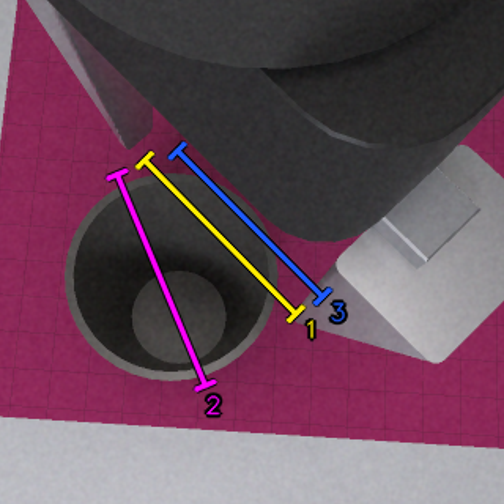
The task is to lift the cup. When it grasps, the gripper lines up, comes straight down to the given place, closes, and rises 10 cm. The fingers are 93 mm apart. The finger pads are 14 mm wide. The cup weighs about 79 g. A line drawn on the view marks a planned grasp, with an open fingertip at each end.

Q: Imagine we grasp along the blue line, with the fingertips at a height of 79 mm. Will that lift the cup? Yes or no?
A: No
